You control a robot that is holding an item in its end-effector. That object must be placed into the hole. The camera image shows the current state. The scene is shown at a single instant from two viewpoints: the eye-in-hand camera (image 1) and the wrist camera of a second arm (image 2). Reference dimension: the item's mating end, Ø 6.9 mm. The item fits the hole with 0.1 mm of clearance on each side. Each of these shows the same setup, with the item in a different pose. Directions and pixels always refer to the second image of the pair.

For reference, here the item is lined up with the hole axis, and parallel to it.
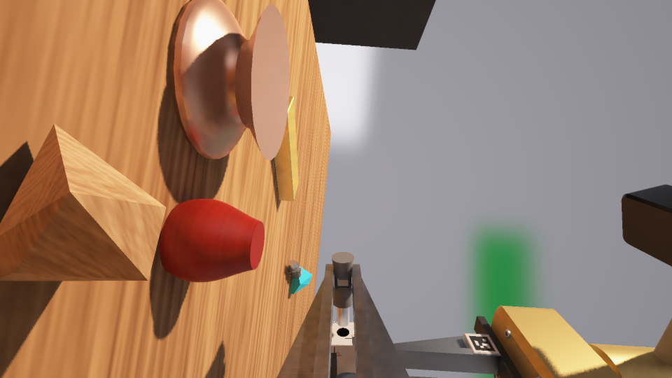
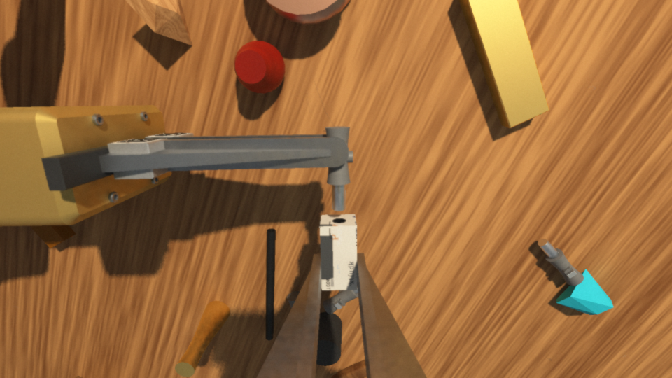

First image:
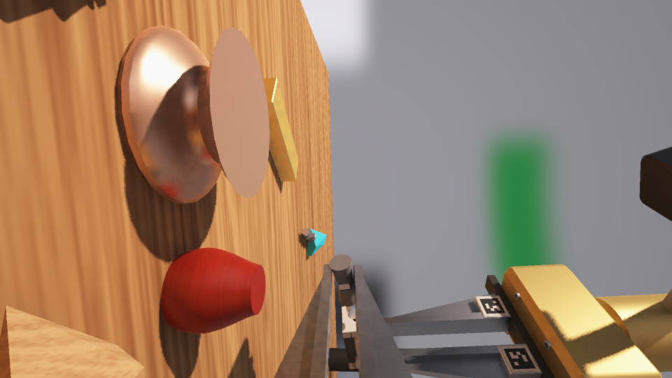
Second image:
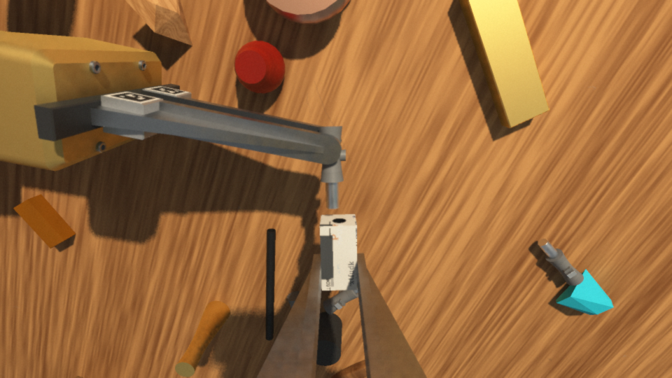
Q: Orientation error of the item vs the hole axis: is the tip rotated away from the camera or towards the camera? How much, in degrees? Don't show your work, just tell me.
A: Towards, 4 deg
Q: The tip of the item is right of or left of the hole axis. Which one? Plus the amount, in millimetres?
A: Left, 3.1 mm

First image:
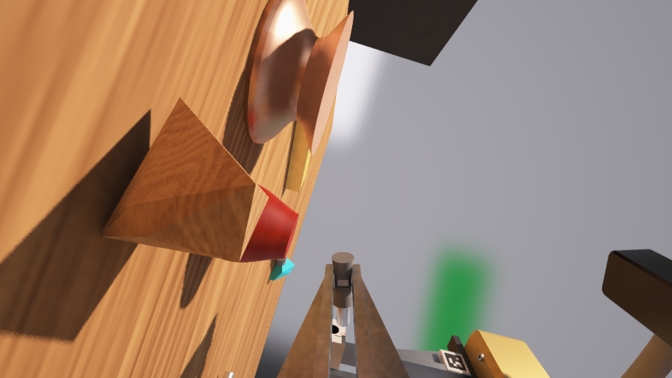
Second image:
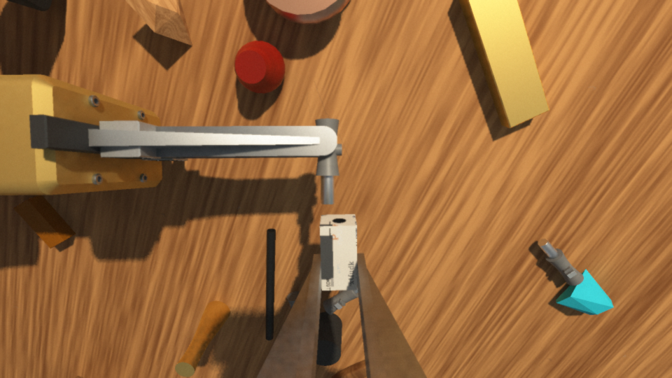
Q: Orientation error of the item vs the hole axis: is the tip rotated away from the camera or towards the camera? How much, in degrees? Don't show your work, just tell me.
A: Towards, 12 deg
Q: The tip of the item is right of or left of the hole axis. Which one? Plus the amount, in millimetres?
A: Left, 5.6 mm

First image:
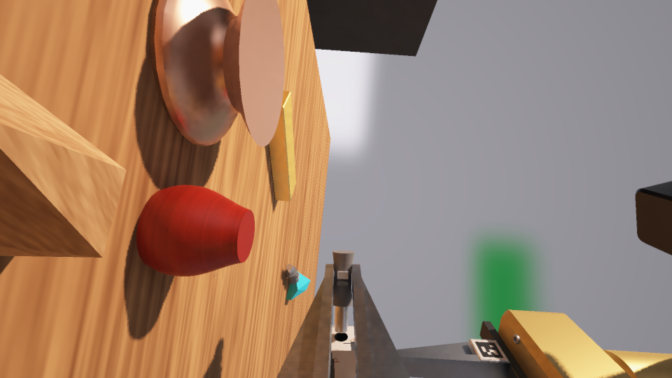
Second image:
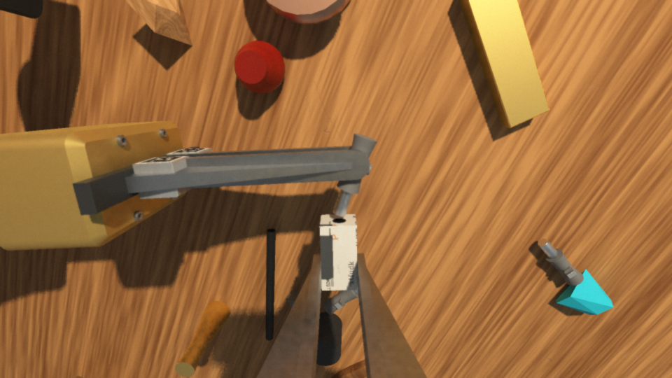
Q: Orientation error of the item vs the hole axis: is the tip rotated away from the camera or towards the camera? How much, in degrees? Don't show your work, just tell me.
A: Away, 2 deg
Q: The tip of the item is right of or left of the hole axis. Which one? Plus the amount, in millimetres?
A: 0.0 mm

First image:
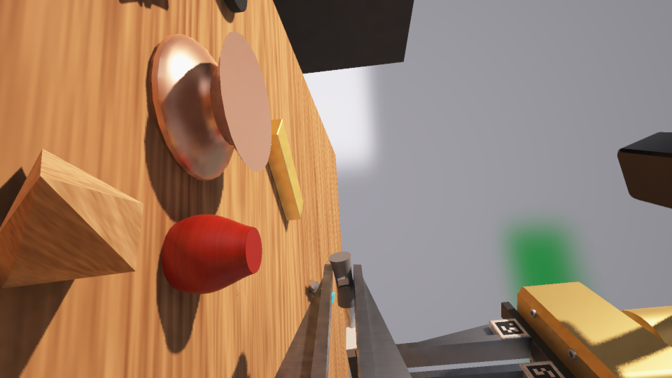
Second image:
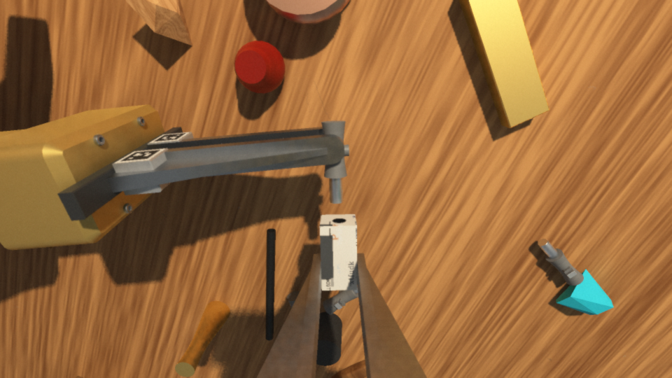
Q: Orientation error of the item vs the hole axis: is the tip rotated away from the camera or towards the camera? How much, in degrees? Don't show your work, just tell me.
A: Away, 1 deg
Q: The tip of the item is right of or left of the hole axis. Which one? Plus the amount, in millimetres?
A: Left, 1.2 mm

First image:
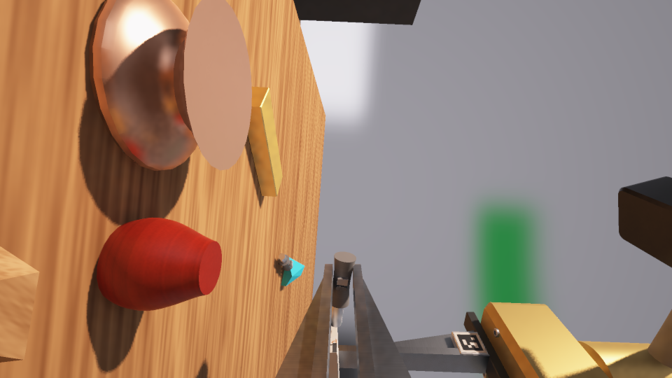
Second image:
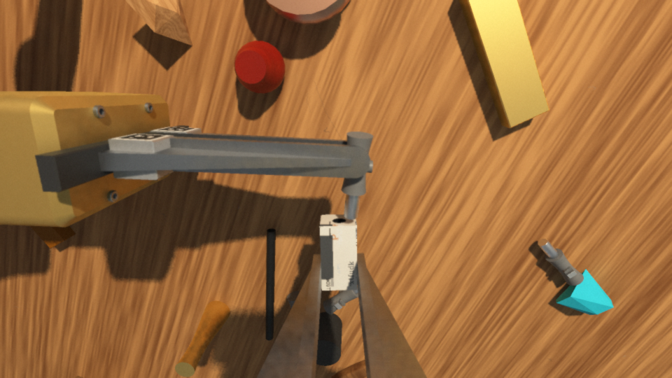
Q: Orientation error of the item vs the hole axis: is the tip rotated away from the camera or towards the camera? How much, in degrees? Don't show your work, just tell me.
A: Away, 9 deg
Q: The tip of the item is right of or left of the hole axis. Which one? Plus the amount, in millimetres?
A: Right, 5.8 mm
